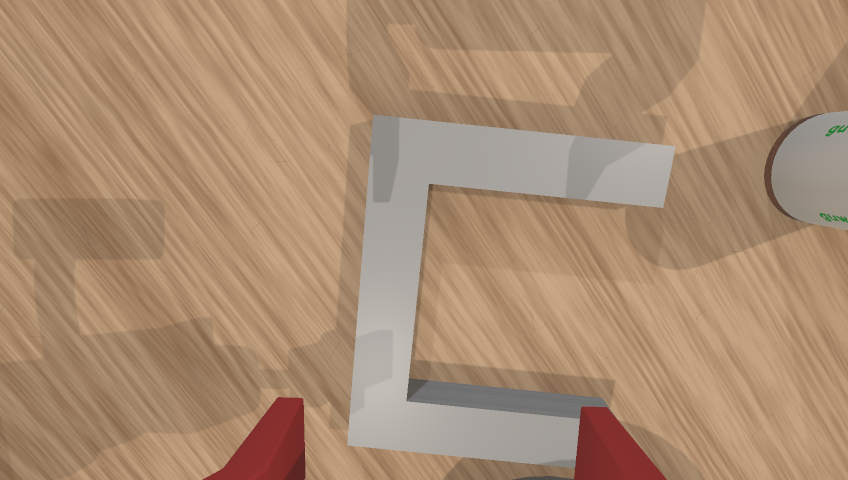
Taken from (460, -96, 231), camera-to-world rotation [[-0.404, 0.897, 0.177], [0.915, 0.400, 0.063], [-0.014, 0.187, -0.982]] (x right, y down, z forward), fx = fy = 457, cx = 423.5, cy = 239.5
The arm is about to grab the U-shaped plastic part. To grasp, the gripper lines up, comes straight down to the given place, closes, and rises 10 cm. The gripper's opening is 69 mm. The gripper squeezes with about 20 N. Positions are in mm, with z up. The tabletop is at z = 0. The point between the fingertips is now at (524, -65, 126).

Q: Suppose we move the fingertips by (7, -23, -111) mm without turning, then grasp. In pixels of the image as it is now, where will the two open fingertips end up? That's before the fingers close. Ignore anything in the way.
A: (317, 294) and (457, 298)

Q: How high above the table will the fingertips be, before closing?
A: 15 mm

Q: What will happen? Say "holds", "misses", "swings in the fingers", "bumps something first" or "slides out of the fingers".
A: holds

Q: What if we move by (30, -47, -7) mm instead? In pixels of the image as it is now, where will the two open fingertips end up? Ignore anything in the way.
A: (111, 450) and (363, 458)
